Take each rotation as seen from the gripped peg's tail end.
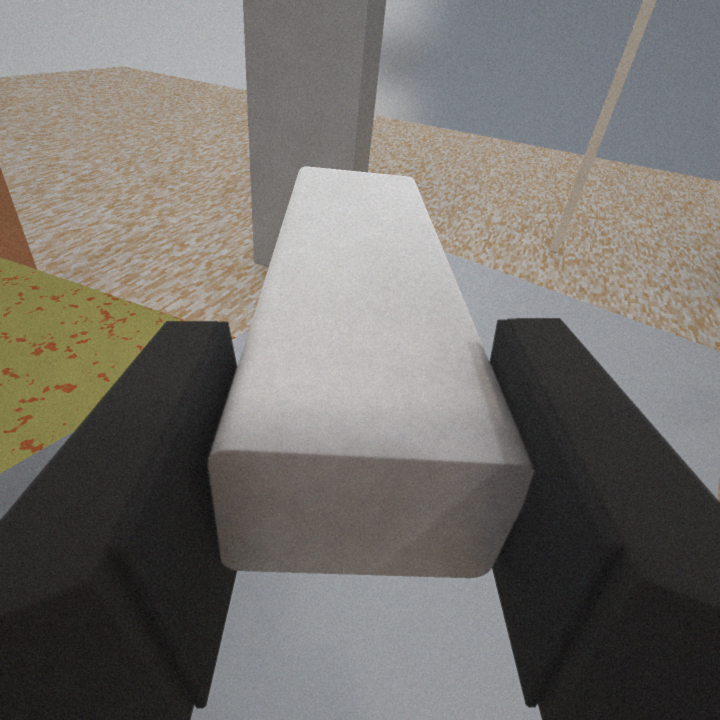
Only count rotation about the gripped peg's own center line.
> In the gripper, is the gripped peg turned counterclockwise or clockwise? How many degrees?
Clockwise, 6°
